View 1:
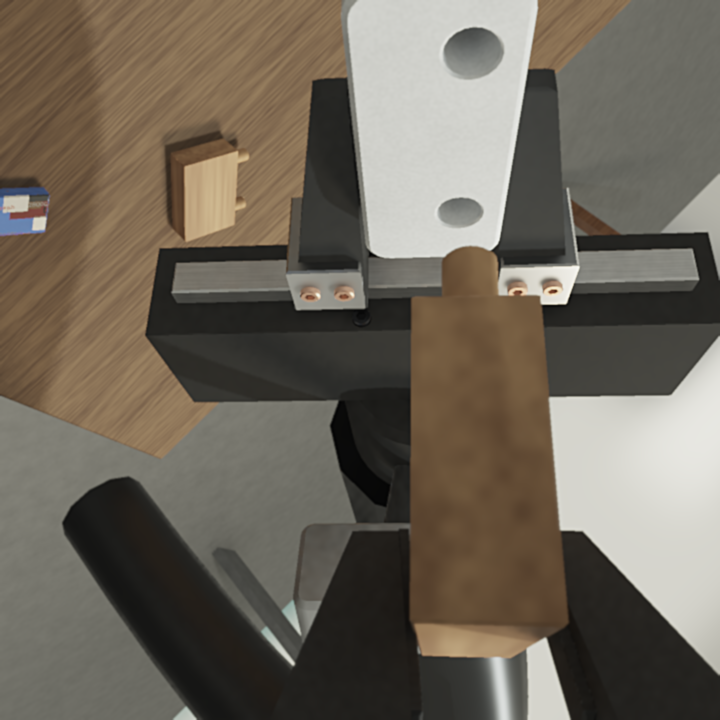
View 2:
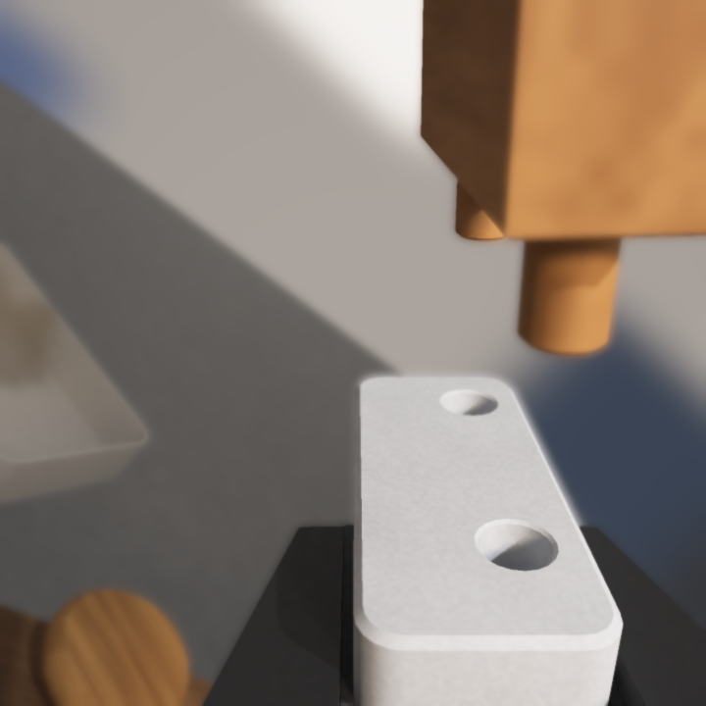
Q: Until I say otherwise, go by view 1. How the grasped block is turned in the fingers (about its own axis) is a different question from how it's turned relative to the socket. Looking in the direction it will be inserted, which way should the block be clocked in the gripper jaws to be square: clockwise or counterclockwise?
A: Clockwise

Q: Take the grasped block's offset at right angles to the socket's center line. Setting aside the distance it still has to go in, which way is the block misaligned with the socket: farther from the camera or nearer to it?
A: Farther

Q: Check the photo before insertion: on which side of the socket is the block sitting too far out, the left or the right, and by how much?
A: The left, 1.8 mm

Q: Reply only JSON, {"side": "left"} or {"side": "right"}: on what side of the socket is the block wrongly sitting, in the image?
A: {"side": "left"}
